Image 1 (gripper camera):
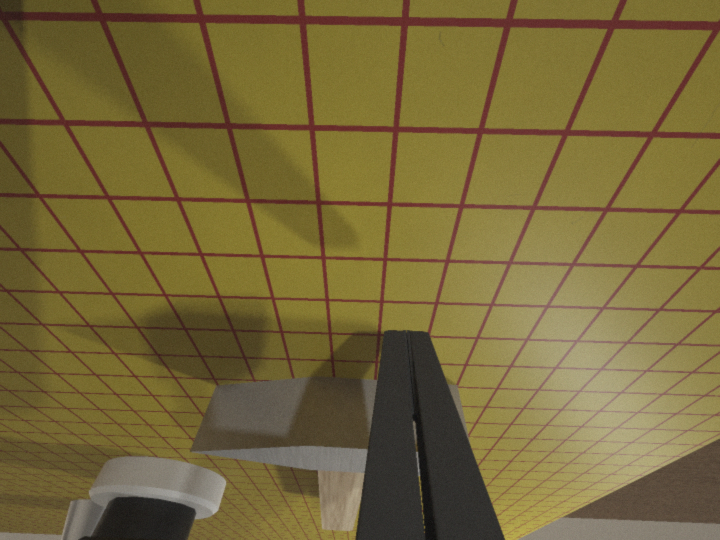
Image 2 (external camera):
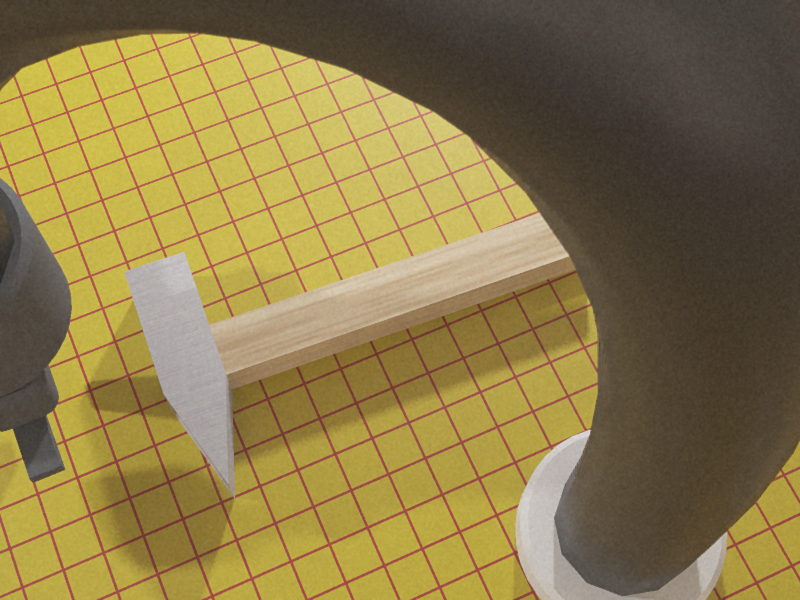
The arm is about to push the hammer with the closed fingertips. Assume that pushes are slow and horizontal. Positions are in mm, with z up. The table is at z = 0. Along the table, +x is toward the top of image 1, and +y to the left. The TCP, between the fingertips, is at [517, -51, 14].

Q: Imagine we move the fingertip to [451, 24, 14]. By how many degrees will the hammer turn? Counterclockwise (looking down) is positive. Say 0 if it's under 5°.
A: 8
